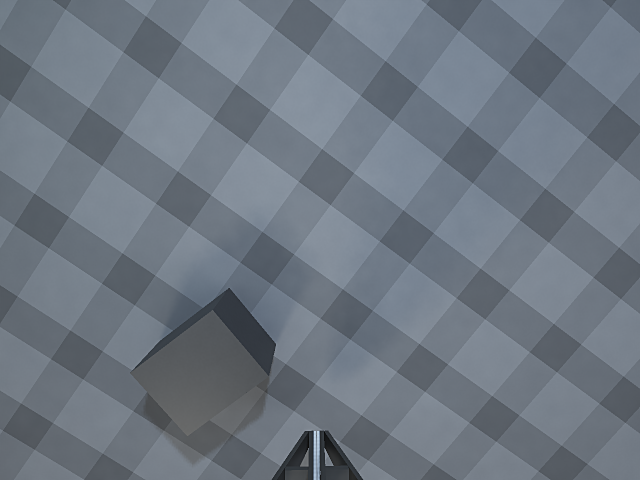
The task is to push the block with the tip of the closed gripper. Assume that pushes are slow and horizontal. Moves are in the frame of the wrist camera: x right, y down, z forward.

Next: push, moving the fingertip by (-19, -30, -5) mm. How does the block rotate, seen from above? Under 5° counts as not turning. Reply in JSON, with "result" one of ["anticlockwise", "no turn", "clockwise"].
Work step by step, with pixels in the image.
The push goes from (316, 438) to (256, 354).
In the image, it goes mostly up.
The center of mass is at (209, 357). Projected to the push's height, it's at (207, 361).
The push's line passes right of the center of mass.
Pushing up, right of the center of mass, turns it counterclockwise.
Answer: {"result": "anticlockwise"}
